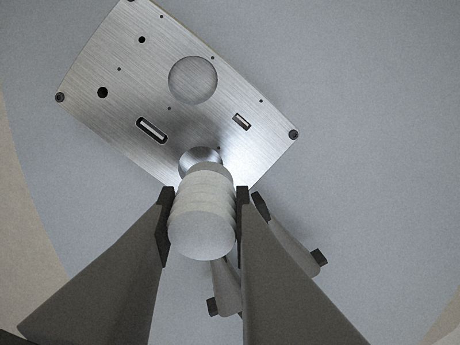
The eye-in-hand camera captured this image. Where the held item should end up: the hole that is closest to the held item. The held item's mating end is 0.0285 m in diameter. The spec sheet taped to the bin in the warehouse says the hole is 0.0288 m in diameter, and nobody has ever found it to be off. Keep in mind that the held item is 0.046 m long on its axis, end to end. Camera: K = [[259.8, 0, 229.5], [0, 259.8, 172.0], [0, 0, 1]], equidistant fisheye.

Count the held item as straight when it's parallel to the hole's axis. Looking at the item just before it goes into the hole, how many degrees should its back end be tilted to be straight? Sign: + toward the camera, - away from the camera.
+4°
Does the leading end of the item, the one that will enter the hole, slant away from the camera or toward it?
toward
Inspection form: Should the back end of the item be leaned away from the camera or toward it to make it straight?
The back end should be leaned 4° toward the camera.
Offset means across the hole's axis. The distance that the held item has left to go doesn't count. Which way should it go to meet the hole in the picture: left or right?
Left
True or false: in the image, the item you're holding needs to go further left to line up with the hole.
True
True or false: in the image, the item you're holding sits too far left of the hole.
False
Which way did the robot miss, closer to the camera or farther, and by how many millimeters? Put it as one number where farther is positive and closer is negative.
+2.3 mm
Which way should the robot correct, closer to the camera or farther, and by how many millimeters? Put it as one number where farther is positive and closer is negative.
-2.3 mm
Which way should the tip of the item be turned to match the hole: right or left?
Left
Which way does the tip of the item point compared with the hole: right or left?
Right
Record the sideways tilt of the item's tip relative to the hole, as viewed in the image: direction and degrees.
Right, 8°
